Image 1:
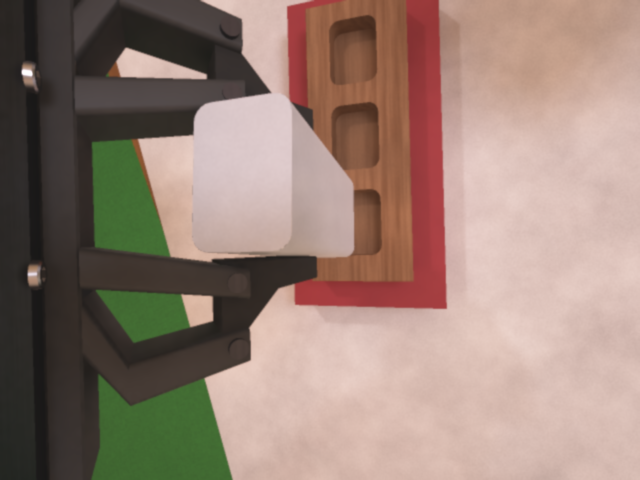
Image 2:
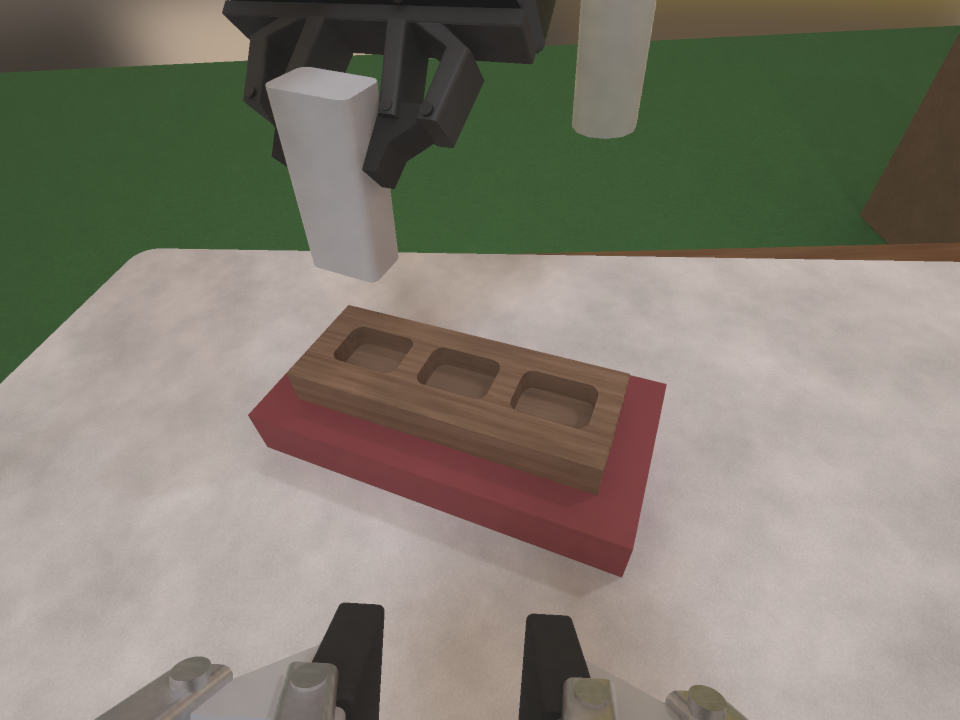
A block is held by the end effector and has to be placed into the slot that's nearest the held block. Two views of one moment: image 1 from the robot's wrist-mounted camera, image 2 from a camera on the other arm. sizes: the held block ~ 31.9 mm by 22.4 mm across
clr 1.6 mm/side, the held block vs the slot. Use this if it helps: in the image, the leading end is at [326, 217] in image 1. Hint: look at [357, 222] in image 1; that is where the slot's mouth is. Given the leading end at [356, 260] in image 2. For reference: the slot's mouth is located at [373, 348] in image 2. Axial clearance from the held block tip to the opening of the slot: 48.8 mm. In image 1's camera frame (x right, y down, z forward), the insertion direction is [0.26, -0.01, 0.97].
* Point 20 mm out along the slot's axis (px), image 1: [350, 220]
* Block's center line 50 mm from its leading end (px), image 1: [278, 193]
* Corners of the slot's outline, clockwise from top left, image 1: [333, 191], [380, 188], [382, 254], [334, 255]
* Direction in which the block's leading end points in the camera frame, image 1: [0.27, 0.06, 0.96]
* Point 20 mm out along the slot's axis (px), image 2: [364, 318]
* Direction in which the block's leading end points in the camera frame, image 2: [-0.02, 0.69, 0.73]
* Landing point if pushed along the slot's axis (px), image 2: [378, 342]
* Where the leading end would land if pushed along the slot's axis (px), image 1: [348, 222]
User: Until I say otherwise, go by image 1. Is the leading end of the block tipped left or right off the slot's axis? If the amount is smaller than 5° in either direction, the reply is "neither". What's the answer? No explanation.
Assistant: neither
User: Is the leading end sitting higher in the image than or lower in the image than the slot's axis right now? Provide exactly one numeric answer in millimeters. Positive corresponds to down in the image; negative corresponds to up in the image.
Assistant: +0.1
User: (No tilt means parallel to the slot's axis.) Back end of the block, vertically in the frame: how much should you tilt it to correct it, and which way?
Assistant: 4°, down
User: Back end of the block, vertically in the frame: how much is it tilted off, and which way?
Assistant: 4°, up
